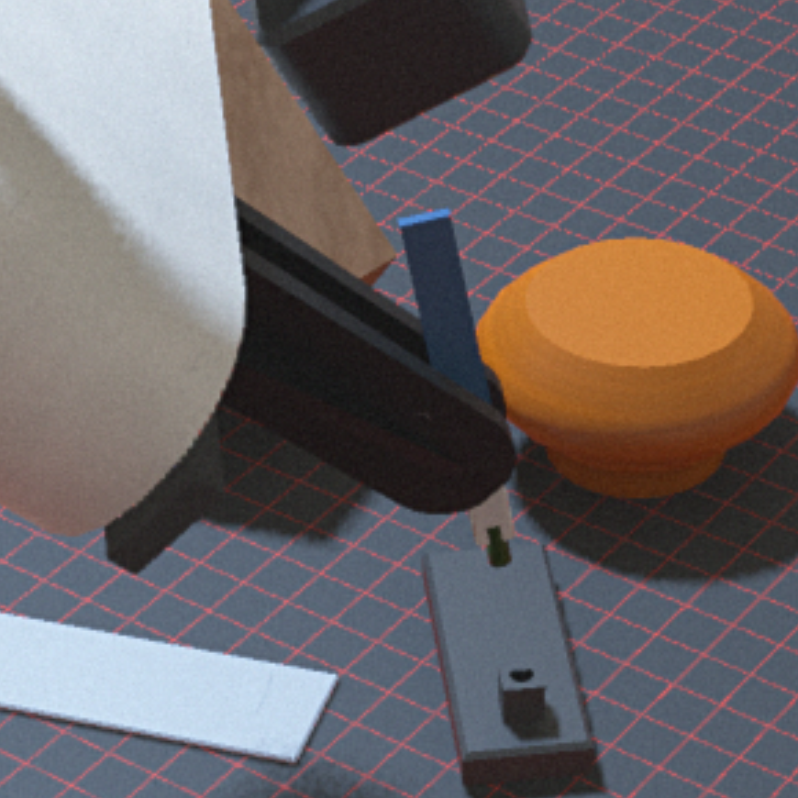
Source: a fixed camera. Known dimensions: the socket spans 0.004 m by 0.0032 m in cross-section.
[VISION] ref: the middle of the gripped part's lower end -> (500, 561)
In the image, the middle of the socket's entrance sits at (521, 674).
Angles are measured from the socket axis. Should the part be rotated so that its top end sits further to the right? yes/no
yes

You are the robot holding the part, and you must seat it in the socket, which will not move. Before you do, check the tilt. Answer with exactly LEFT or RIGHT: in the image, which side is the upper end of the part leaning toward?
LEFT
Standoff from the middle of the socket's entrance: 23.3 mm

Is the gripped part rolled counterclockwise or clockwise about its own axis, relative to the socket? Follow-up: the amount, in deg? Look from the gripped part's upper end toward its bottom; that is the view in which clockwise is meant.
Can't tell exactly from this view: somewhere between 6 deg clockwise and 37 deg counterclockwise. A closer look or another angle would help.

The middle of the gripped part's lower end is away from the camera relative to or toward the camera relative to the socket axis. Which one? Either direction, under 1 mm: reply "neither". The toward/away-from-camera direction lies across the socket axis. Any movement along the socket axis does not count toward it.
neither
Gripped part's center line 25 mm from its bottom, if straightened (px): (500, 435)
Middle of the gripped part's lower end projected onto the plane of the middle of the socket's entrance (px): (500, 673)

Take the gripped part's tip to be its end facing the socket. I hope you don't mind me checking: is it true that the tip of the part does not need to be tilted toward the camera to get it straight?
Yes

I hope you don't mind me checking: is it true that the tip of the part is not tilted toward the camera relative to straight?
No
